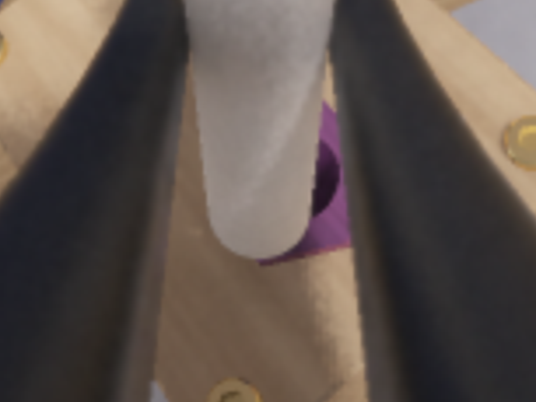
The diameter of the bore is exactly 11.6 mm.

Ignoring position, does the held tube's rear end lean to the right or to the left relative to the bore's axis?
right

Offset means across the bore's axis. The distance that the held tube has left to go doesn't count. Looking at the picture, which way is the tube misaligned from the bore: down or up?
Down

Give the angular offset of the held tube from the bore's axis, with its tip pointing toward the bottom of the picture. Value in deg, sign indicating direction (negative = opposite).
-3
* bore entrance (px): (292, 177)
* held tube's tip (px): (259, 207)
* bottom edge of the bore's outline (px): (293, 224)
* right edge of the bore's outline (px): (339, 172)
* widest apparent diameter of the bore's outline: 97 px
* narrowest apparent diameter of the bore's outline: 87 px
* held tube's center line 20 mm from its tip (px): (259, 137)
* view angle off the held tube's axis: 19°
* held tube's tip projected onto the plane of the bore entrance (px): (278, 235)
